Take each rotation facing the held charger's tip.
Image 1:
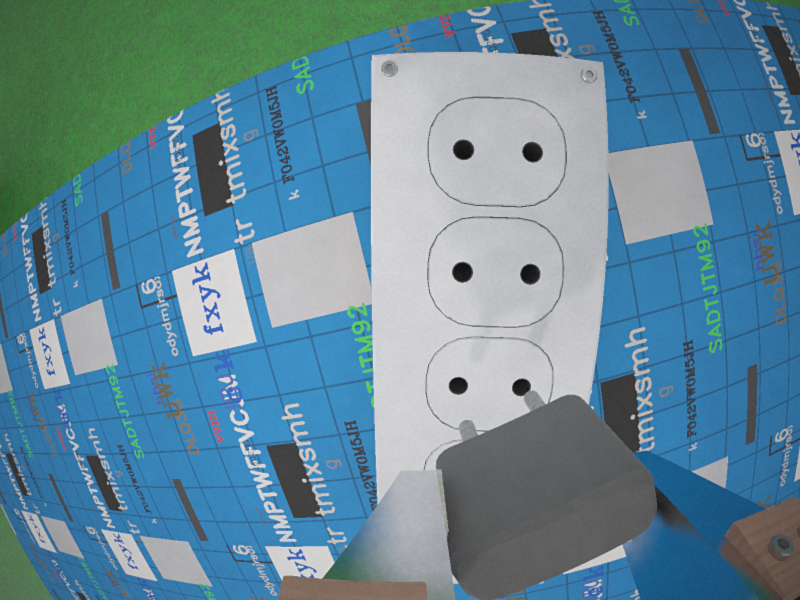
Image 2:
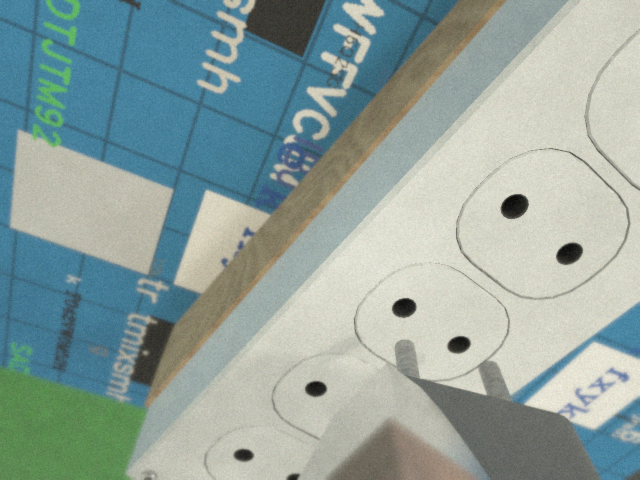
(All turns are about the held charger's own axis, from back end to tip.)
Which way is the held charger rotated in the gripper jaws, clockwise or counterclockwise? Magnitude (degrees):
clockwise, 25 degrees
